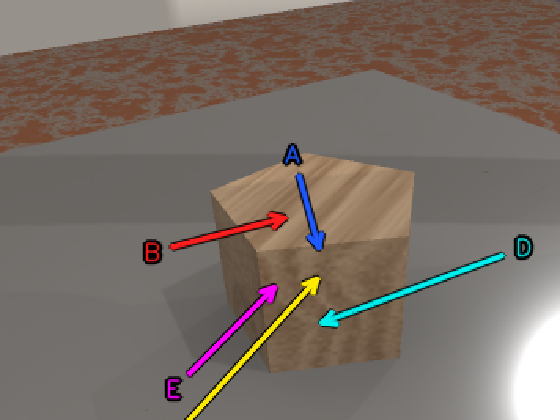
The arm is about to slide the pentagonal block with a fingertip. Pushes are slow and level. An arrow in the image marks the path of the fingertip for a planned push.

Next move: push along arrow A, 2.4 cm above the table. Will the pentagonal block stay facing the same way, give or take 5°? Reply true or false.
true
